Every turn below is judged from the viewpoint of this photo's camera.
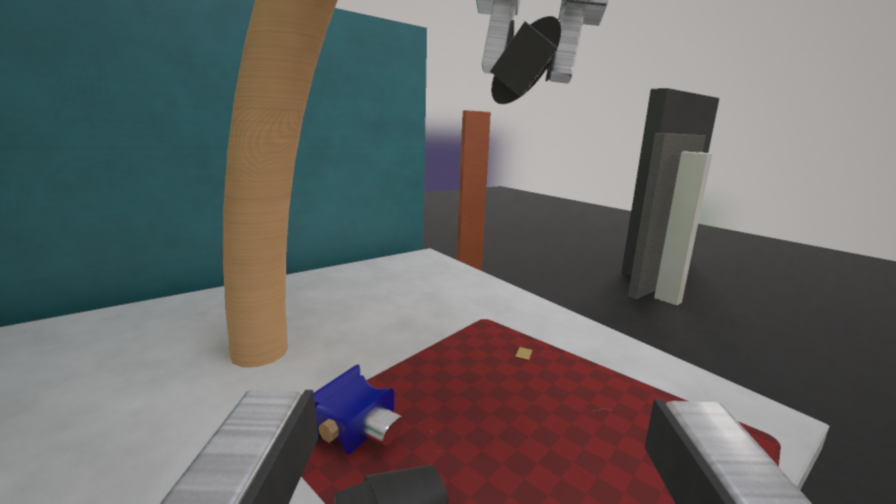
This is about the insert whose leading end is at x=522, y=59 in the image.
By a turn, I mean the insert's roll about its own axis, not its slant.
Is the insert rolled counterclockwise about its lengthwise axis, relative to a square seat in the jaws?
No
